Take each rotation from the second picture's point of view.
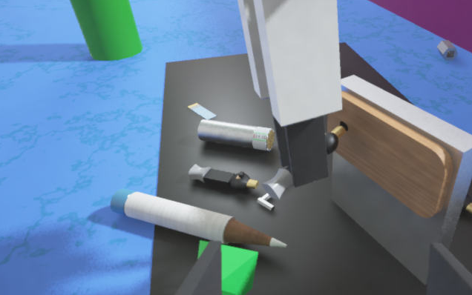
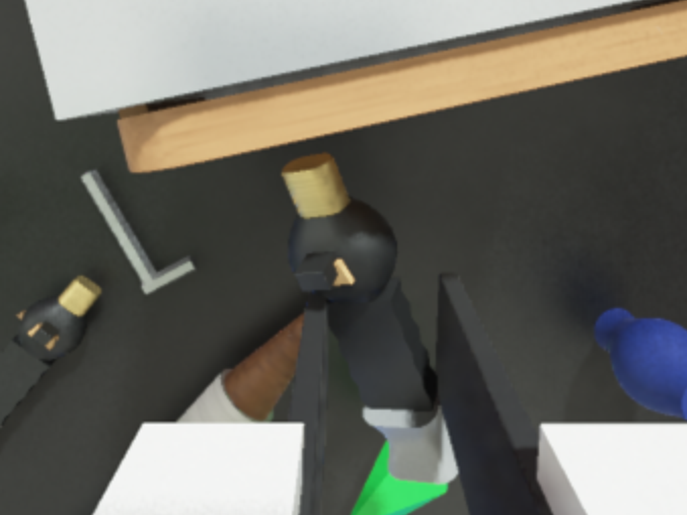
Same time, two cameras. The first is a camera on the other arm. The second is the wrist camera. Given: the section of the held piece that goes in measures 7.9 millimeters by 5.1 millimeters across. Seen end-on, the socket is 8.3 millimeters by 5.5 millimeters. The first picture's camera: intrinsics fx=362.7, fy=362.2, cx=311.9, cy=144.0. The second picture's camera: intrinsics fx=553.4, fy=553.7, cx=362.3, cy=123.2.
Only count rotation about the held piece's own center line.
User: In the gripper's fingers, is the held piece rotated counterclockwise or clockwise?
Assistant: clockwise
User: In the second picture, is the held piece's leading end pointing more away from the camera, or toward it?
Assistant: toward
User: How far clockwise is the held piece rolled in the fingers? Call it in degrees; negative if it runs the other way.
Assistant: +21
